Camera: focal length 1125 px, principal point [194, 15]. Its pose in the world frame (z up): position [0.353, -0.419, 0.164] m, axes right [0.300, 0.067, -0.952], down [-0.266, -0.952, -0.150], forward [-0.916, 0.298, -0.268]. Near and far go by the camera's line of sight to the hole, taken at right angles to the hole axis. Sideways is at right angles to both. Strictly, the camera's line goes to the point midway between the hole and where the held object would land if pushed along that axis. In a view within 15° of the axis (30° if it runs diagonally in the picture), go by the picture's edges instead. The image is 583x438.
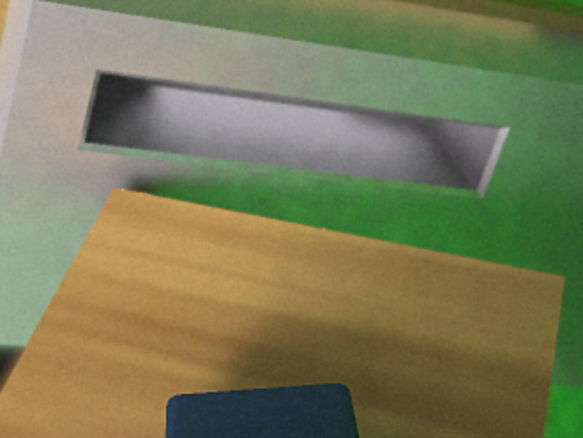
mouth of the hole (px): [302, 138]
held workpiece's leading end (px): [325, 249]
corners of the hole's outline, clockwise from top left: [101, 75], [502, 131], [479, 193], [84, 145]
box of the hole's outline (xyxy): [84, 75, 502, 193]
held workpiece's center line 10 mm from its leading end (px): [294, 340]
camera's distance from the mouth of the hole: 11.0 cm
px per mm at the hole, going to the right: 10.3
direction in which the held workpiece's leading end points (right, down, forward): [0.34, -0.59, 0.73]
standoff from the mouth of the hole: 12.2 mm
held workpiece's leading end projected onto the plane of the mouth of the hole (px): [288, 178]
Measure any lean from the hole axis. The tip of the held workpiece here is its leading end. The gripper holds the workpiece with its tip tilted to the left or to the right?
The tip is tilted to the right.
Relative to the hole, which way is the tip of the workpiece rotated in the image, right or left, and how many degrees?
Right, 35 degrees
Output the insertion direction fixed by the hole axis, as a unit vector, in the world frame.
[-0.78, 0.62, 0.00]
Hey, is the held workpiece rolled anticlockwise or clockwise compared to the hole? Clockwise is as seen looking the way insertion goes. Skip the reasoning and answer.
anticlockwise
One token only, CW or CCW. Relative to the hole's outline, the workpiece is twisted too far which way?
CCW
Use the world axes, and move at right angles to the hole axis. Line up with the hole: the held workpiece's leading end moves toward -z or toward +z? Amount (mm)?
0.1 mm -z
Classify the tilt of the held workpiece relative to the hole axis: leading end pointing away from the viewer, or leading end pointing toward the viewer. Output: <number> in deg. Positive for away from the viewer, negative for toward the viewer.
0
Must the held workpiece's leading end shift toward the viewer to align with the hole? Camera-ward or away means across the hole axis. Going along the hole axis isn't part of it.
yes
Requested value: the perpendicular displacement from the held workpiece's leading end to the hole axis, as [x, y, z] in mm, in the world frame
[2.8, 3.6, -0.1]
